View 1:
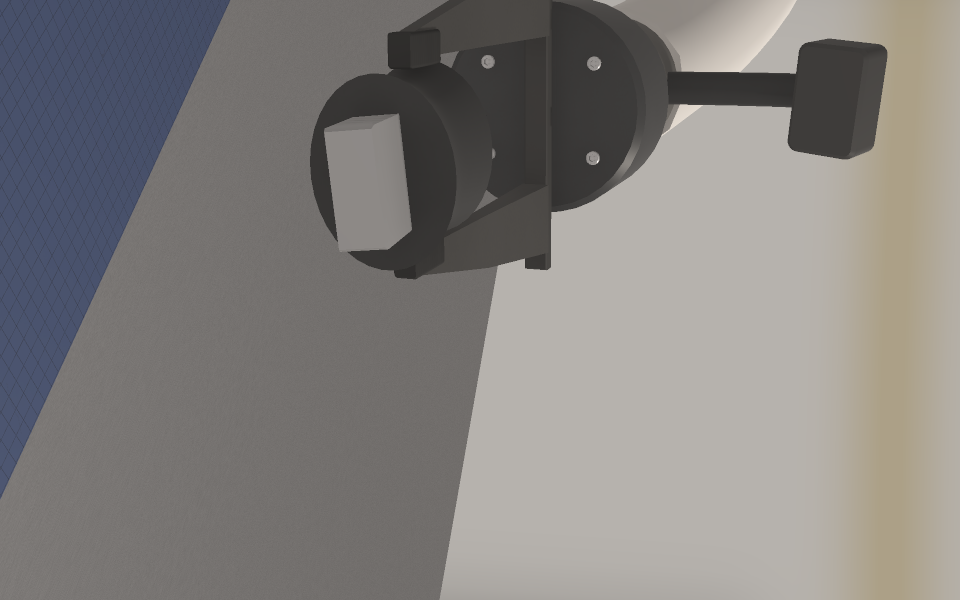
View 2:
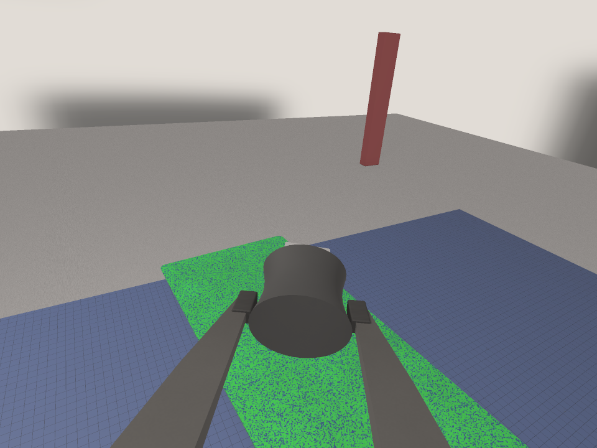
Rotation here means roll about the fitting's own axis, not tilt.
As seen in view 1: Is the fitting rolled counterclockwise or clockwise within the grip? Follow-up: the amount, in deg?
counterclockwise, 5°
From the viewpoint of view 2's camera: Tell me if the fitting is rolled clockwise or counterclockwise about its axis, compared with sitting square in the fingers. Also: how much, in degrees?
clockwise, 5°
